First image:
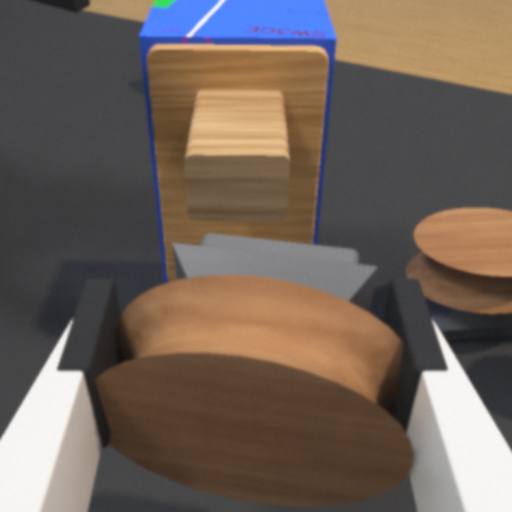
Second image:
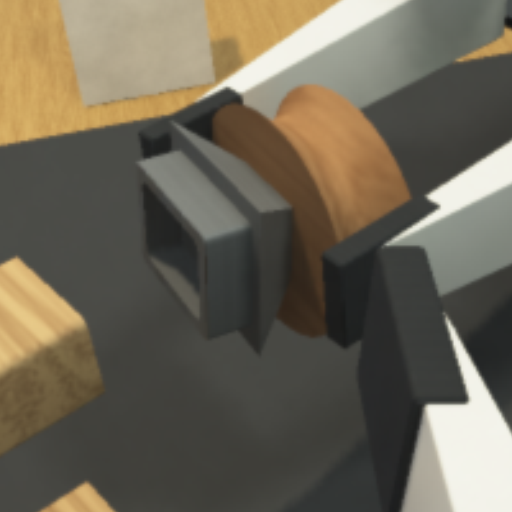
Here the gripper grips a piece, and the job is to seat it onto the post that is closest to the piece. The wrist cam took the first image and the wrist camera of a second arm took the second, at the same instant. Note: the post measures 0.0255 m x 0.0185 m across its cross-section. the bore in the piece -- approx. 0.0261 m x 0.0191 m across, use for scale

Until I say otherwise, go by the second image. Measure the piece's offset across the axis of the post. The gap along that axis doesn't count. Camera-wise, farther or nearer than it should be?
Farther
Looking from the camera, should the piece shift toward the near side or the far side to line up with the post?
Near side
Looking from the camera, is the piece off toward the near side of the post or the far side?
Far side
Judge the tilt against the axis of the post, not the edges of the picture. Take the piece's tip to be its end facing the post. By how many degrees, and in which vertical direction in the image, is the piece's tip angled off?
12° up
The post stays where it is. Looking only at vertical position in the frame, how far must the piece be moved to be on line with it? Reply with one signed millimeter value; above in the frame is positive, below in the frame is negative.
-1.9 mm
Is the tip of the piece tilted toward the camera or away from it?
away
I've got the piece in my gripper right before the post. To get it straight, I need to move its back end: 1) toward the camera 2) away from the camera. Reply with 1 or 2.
2
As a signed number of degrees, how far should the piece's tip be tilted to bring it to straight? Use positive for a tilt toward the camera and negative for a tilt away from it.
+4°
